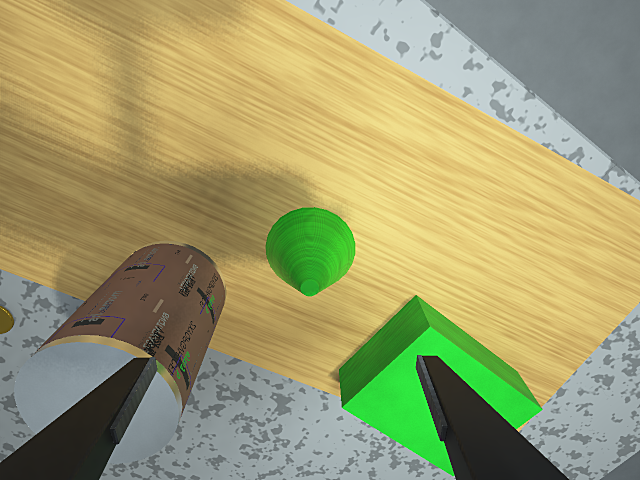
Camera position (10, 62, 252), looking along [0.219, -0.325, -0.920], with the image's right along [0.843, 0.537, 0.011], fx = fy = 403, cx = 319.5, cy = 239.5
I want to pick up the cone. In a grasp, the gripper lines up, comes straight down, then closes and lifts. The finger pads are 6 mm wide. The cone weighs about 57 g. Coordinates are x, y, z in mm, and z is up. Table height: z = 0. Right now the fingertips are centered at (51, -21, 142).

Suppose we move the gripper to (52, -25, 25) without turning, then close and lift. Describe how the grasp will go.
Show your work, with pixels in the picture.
Open fingertips: (225, 239) and (368, 239)
Their height above the table: 25 mm
Way in: clear.
The fingers overlap it by 6 mm from their tips.
They only catch its edge, so the first finger pushes it aside.
Answer: A finger catches its edge, and pushes it aside.
